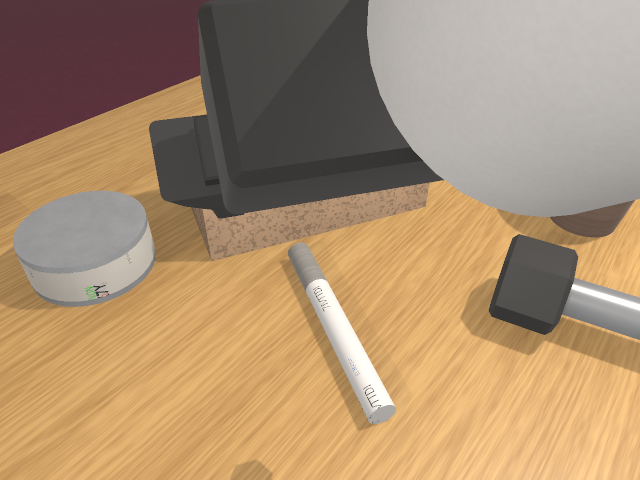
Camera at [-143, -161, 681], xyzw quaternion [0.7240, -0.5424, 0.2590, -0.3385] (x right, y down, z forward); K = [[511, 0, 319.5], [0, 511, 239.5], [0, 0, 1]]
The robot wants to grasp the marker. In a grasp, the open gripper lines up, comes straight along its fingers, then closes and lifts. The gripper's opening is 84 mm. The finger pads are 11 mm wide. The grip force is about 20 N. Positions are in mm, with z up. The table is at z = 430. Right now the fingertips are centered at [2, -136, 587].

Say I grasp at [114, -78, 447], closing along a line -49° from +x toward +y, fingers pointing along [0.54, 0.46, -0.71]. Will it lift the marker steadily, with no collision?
No.
